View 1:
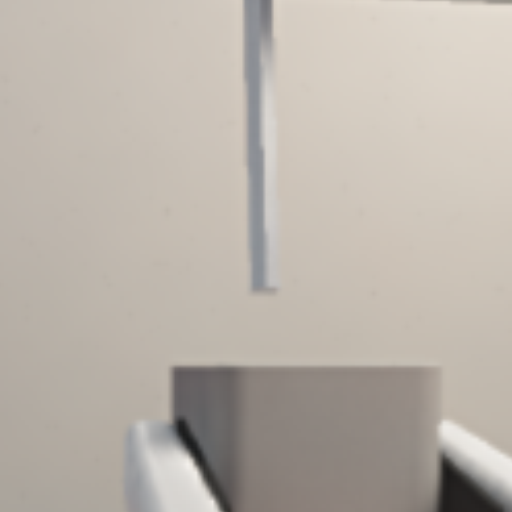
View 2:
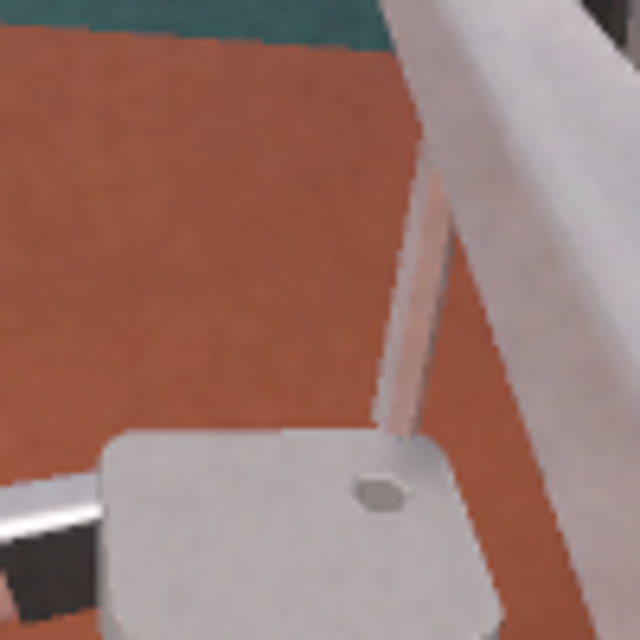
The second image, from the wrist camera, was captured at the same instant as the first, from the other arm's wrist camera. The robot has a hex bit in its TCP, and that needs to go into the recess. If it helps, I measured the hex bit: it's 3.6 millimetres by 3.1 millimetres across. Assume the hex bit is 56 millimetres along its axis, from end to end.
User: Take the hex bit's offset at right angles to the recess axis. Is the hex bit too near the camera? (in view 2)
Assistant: Yes
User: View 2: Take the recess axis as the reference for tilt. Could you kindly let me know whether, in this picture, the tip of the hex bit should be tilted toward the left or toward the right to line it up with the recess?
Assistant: The tip should be tilted toward the right.
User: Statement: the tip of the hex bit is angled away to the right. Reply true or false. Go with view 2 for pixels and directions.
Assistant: false
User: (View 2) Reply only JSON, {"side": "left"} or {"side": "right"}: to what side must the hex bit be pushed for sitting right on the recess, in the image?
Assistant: {"side": "left"}
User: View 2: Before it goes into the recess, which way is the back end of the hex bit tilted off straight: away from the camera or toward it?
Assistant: The back end is tilted 2° away from the camera.
